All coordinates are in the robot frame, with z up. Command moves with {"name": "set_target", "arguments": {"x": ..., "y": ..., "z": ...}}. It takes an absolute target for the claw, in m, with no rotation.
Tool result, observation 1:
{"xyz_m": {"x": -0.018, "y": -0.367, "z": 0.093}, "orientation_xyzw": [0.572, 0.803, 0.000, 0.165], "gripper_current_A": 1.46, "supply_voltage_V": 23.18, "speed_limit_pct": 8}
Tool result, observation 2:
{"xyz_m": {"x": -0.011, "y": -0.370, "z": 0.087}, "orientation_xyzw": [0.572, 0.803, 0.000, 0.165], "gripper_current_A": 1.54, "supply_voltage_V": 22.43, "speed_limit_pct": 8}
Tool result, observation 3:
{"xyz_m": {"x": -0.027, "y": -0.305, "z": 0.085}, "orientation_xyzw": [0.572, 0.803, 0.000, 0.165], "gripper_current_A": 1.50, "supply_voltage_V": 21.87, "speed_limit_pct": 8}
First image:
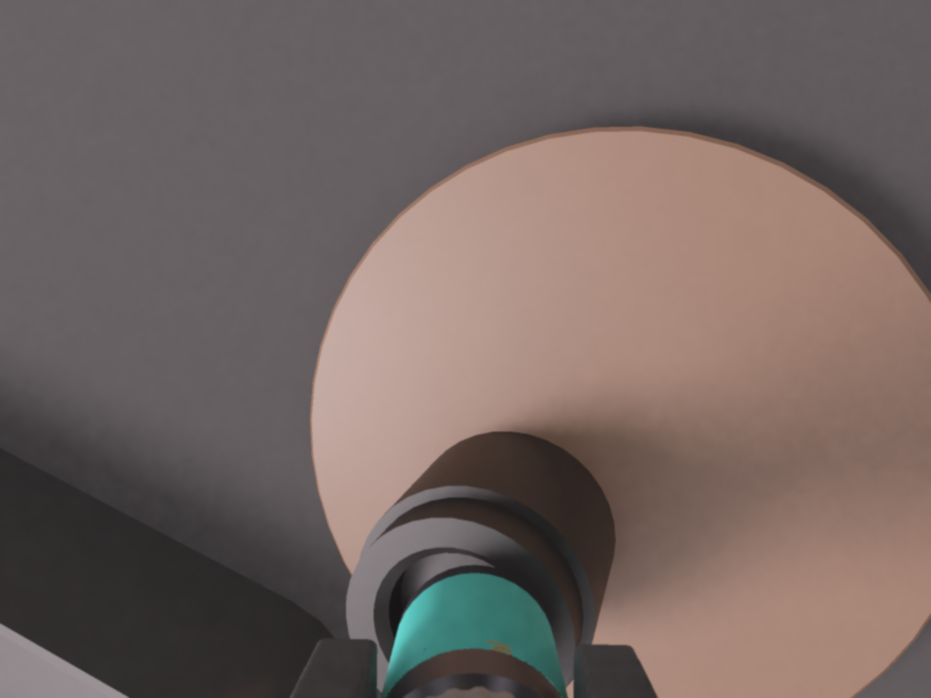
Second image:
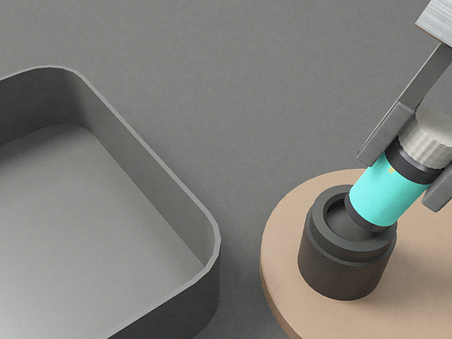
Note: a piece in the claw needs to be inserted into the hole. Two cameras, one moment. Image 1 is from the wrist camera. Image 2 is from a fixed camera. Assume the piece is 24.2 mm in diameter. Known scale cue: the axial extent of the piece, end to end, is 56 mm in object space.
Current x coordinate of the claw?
-0.027

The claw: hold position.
{"name": "set_target", "arguments": {"x": -0.027, "y": -0.305, "z": 0.085}}

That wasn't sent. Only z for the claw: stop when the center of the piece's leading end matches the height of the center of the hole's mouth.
{"name": "set_target", "arguments": {"x": -0.027, "y": -0.305, "z": 0.082}}

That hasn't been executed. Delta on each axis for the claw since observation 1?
{"x": -0.009, "y": 0.062, "z": -0.008}
